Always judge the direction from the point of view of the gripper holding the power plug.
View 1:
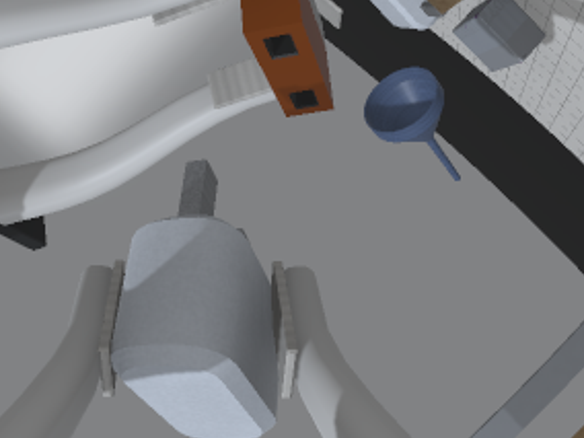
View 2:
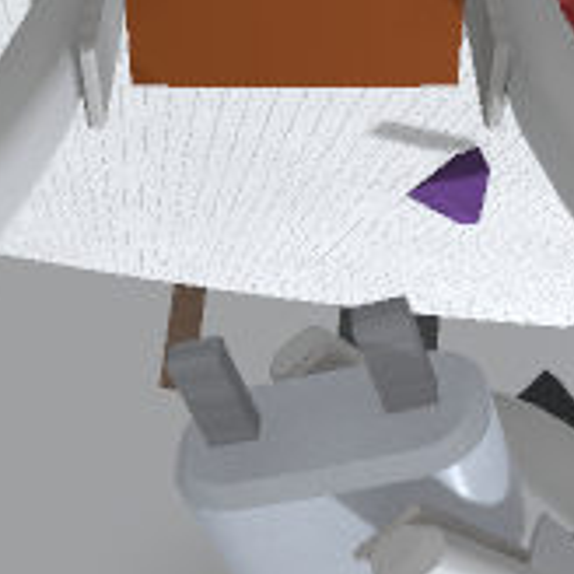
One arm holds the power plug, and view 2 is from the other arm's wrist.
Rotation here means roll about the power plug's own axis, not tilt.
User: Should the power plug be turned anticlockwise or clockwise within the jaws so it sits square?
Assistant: Clockwise
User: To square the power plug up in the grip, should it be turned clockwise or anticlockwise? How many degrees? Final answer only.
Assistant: 20.3° clockwise
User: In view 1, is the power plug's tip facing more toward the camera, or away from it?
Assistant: Away
